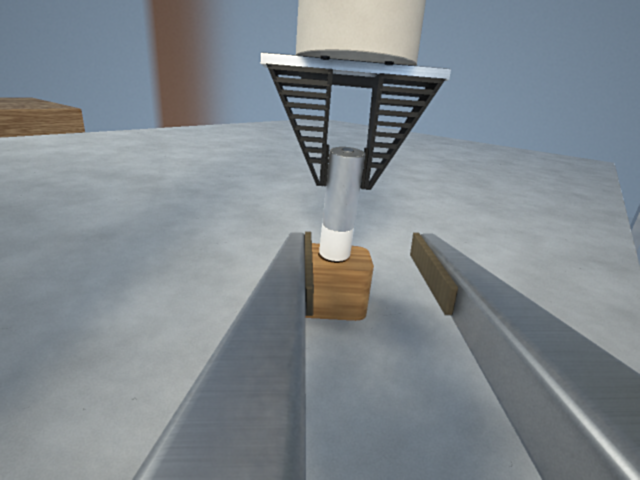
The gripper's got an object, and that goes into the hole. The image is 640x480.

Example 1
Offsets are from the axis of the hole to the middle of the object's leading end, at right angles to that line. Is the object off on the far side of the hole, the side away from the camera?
No
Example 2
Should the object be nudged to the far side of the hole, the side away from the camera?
Yes
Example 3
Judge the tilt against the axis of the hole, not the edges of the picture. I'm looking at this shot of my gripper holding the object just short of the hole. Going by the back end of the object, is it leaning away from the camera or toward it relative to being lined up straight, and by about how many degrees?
Toward the camera, 7.0°
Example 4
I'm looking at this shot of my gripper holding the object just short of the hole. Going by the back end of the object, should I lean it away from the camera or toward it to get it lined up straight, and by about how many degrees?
Away from the camera, 7.0°
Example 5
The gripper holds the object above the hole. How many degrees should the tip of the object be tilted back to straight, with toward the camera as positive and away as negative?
+7.0°
